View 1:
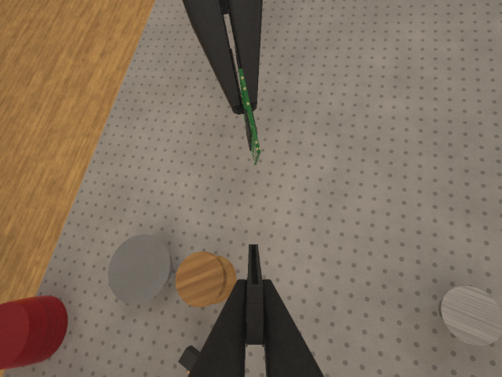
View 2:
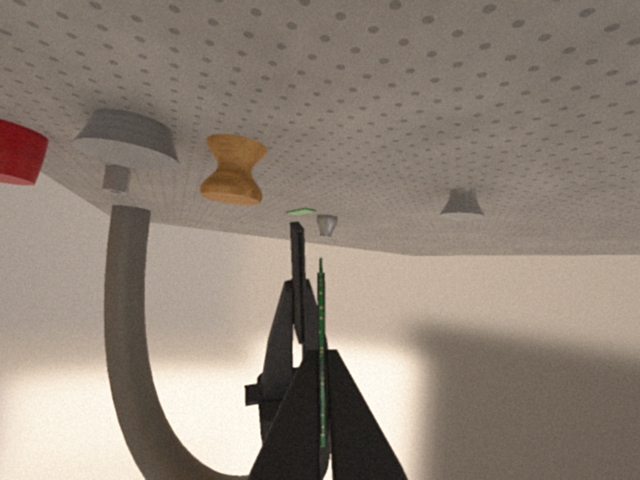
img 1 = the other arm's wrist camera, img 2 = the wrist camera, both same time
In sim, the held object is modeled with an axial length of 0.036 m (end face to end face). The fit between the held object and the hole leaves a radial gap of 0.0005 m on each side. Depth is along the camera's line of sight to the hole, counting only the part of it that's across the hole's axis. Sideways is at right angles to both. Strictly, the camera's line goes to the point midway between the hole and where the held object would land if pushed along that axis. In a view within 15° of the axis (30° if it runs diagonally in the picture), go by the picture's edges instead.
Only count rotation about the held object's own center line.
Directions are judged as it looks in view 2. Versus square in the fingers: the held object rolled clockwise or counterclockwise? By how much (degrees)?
0°
